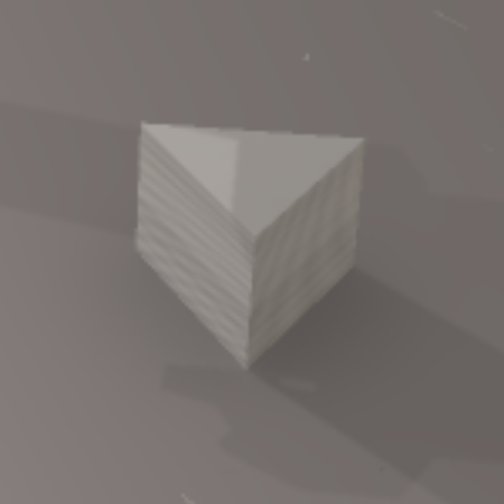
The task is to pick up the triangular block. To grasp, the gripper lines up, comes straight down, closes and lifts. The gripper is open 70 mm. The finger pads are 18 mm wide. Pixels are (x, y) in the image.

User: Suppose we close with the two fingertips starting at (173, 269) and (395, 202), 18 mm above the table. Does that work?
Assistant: Yes
